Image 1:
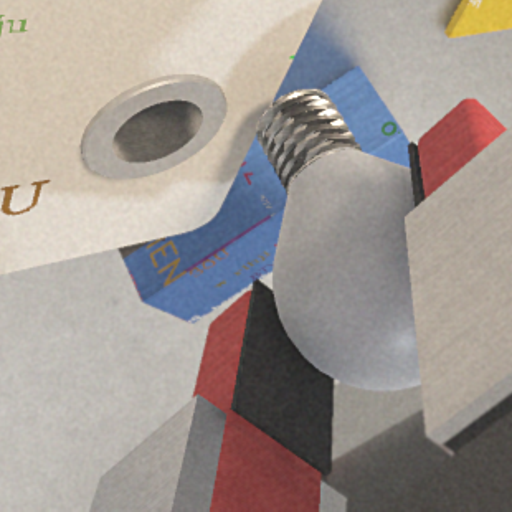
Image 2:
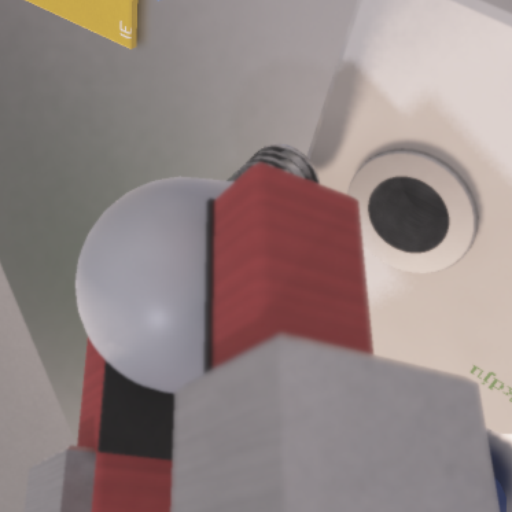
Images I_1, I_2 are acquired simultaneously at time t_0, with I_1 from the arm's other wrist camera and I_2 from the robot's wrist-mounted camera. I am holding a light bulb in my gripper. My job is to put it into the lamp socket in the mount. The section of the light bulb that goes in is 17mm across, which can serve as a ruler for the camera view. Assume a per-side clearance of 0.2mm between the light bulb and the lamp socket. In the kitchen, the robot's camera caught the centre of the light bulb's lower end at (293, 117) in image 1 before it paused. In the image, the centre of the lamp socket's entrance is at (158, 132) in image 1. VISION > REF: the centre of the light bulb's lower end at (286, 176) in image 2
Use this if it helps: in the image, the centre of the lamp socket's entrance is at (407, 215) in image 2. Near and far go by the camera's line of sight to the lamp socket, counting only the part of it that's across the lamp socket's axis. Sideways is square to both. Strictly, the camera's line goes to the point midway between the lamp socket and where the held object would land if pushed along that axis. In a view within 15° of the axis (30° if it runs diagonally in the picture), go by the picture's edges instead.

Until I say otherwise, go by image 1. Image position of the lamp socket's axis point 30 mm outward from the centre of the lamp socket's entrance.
(225, 265)

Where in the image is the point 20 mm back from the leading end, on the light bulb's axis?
(336, 192)

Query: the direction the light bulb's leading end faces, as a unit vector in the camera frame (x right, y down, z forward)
[-0.45, -0.70, 0.55]

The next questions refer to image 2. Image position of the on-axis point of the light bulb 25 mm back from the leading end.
(226, 241)

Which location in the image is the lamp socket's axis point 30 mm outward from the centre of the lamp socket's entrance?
(338, 292)

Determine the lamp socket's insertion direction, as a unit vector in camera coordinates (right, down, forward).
[0.57, -0.52, 0.63]

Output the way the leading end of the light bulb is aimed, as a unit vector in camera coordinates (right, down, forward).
[0.52, -0.60, 0.61]

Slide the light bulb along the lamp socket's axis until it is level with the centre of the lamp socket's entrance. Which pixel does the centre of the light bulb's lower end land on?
(295, 169)

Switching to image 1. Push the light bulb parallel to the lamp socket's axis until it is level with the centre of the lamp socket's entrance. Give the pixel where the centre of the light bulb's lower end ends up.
(284, 102)

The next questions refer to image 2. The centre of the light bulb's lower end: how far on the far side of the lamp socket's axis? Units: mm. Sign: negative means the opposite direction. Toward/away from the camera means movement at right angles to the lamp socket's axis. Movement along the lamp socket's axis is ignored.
13

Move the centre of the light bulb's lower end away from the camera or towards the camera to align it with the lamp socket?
towards

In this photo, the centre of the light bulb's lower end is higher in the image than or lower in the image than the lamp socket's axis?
higher

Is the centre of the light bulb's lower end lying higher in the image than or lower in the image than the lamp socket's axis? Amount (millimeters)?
23 mm higher
